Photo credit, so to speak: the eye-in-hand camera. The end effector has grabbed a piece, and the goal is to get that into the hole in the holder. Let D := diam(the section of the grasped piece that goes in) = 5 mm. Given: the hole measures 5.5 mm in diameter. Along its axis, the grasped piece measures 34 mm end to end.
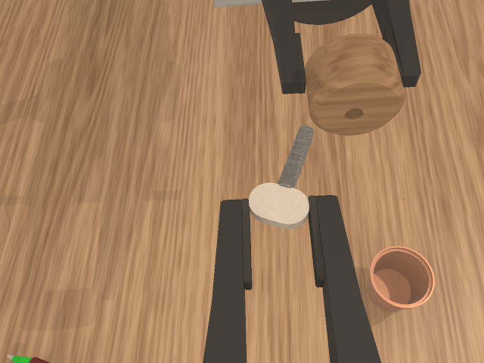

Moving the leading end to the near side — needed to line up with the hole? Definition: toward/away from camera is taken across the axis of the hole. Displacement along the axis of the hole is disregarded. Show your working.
Leading end at (306, 130), hole at (354, 114)
Gap along the axis ≈ 7.2 mm
Pushed straight in, it lands at (304, 112)
Its miss has a component of 11.6 px to the near side
Scale that way ≈ 2.02 px/mm
Offset = 11.6 / 2.02 = 5.7 mm
Final answer: no
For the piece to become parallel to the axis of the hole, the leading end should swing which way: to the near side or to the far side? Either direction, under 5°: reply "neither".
near side
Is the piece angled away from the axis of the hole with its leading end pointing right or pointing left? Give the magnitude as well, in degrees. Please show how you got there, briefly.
Leading end at (306, 130)
30 mm back along its center line: (276, 211)
If it were straight, that would be at (317, 219)
The difference has a component of 38.2 px left
At about 3.75 px/mm, that's 38.2 / 3.75 = 10.2 mm
Its back end leans asin(10.2 / 30) = 20° that way, so its leading end points right
Final answer: right, 20°
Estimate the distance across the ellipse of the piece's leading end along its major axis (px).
16 px
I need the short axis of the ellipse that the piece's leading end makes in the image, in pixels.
10 px
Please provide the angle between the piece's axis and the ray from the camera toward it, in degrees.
49°
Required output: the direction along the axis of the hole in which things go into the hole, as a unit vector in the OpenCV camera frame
[-0.02, -0.85, 0.52]
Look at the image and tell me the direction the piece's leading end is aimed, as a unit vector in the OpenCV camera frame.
[0.35, -0.78, 0.52]
